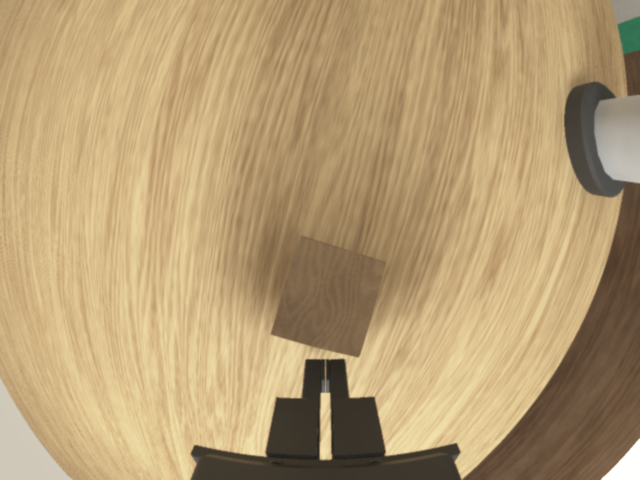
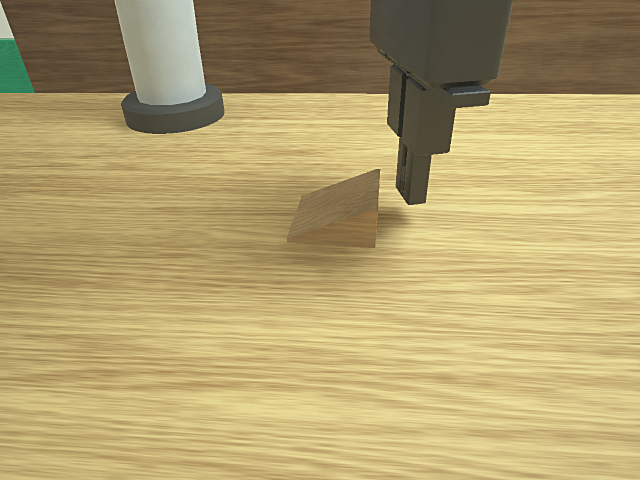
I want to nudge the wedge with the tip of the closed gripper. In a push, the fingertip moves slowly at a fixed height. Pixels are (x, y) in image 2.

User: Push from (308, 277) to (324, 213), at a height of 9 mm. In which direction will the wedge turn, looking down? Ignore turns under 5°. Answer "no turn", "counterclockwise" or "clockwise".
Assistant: clockwise
